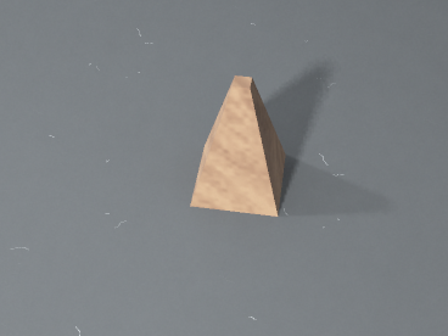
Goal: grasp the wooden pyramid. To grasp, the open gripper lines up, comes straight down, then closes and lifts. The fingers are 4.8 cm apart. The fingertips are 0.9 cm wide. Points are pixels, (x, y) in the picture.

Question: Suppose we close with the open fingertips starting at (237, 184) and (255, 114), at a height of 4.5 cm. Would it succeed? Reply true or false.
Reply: false
